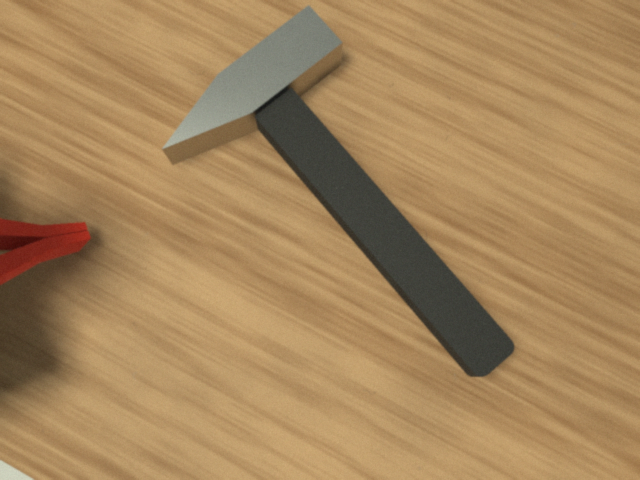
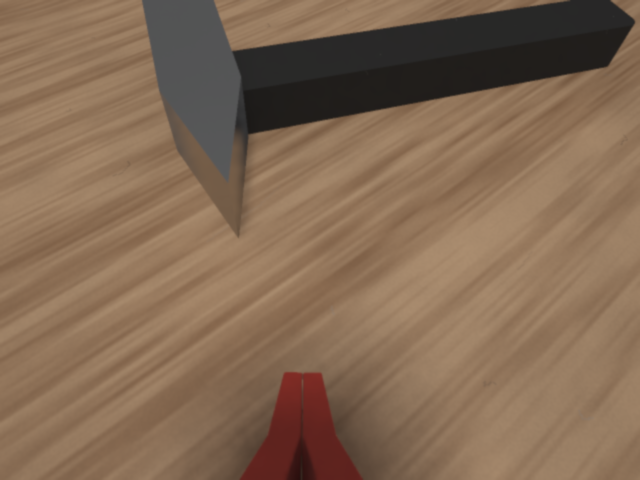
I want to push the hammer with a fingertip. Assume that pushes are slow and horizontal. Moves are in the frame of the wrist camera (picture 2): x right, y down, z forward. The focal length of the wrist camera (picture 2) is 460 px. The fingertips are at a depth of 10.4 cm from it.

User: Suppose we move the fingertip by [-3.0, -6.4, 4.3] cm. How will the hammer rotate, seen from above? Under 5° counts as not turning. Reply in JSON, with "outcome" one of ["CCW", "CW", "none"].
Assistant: {"outcome": "CW"}
